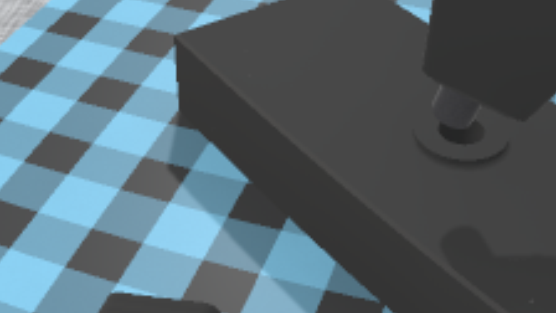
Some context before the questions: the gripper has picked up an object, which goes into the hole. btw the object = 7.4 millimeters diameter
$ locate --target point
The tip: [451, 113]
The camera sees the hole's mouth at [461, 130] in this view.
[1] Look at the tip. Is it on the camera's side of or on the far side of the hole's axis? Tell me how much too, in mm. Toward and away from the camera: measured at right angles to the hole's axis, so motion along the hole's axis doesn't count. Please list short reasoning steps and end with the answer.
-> Tip at [451, 113], hole at [461, 130]
Gap along the axis ≈ 13.2 mm
Pushed straight in, it lands at [444, 173]
Its miss has a component of 45.2 px towards the camera
Scale that way ≈ 3.34 px/mm
Offset = 45.2 / 3.34 = 13.5 mm
=> Camera's side, 13.5 mm
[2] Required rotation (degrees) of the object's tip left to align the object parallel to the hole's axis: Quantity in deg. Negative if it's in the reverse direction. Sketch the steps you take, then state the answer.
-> Tip at [451, 113]
10 mm back along its center line: [475, 69]
If it were straight, that would be at [457, 63]
The difference has a component of 18.0 px right
At about 6.15 px/mm, that's 18.0 / 6.15 = 2.9 mm
Its upper end leans asin(2.9 / 10) = 17° that way, so its tip points left
=> -17
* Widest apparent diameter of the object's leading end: 44 px
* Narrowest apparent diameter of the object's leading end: 26 px
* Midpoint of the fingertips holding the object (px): [481, 74]
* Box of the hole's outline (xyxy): [438, 116, 485, 144]
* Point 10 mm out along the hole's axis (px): [467, 86]
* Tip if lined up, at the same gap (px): [469, 71]
